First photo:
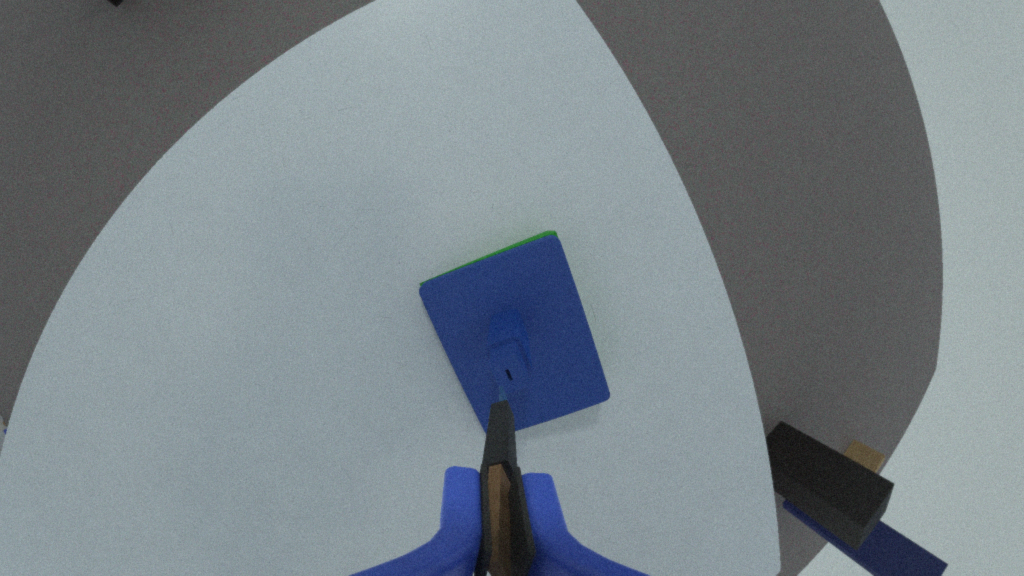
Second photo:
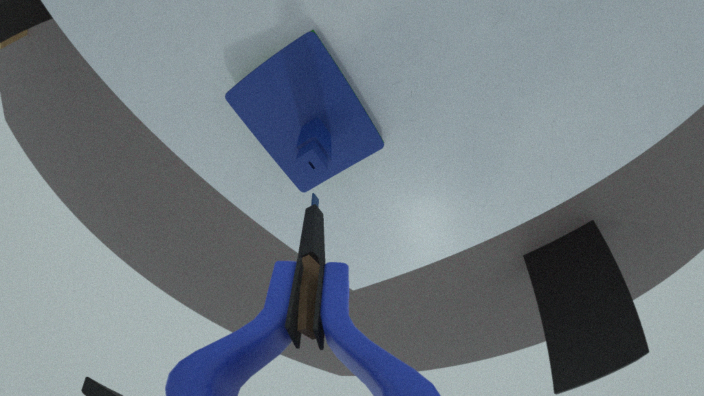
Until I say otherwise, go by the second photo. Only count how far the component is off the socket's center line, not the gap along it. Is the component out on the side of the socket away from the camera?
Yes
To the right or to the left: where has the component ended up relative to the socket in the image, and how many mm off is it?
To the right, 3.4 mm
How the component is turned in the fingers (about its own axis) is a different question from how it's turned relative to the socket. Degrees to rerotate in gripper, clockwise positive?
+28°
